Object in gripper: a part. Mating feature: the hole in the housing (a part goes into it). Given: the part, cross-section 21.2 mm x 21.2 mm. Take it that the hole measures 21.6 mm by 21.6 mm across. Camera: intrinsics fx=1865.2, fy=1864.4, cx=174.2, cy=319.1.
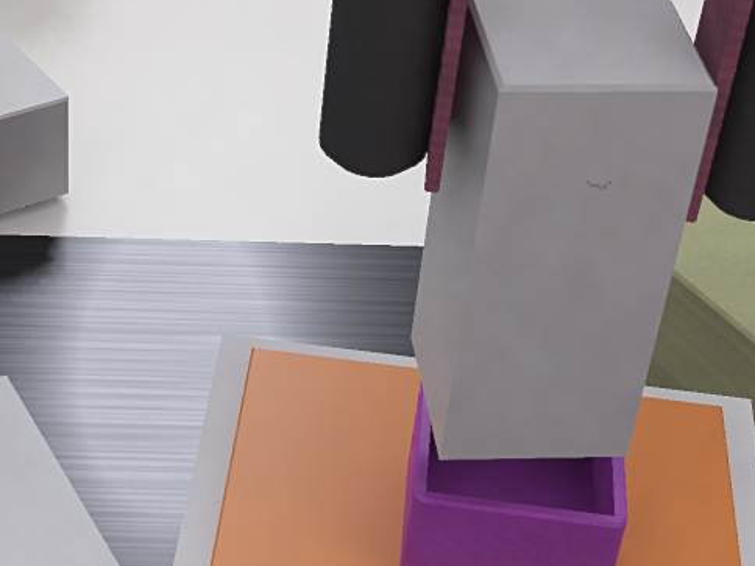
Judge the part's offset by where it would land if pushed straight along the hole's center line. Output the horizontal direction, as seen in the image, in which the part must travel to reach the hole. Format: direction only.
right

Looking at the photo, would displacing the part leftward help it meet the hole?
No

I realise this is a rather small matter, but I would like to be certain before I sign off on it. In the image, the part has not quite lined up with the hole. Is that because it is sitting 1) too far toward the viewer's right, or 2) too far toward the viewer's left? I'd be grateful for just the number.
2

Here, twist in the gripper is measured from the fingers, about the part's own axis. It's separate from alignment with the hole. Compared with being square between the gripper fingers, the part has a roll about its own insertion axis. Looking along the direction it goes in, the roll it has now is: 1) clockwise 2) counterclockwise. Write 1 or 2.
2

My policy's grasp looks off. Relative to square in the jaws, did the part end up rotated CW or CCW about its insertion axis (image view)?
CCW

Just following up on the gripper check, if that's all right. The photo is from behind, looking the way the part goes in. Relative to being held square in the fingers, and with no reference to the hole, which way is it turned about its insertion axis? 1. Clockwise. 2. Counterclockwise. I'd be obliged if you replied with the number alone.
2

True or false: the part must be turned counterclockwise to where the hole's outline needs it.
False

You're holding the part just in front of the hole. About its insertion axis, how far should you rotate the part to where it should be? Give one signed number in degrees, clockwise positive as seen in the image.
+12°

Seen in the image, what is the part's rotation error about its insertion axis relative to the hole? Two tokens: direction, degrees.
anticlockwise 12

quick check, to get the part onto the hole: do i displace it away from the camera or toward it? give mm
away from the camera, 2.0 mm

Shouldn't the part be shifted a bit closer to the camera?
No

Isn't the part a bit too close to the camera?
Yes
